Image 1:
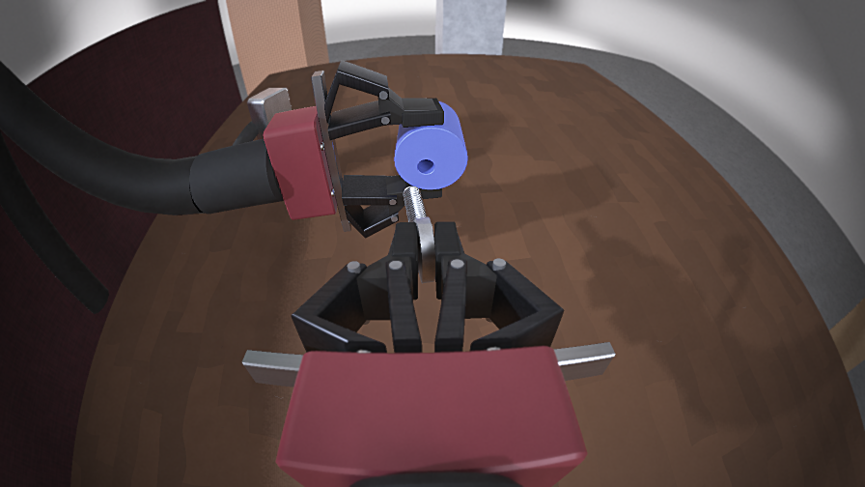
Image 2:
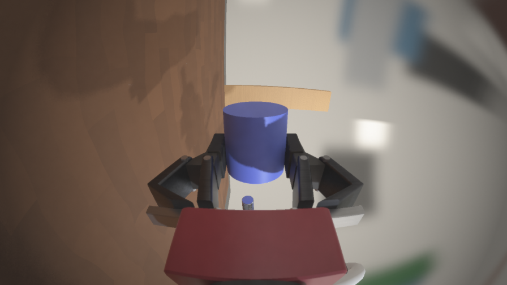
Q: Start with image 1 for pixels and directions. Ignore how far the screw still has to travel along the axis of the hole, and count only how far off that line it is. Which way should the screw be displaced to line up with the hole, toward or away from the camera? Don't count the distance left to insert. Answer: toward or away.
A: toward
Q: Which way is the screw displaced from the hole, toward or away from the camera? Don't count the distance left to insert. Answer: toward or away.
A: away
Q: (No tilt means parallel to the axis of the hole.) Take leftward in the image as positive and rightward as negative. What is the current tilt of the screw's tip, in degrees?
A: 9°
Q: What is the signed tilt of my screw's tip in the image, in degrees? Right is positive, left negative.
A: -9°
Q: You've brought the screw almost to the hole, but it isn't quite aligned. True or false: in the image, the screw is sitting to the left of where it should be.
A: True
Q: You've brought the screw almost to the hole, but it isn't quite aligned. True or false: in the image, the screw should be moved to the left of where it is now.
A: False
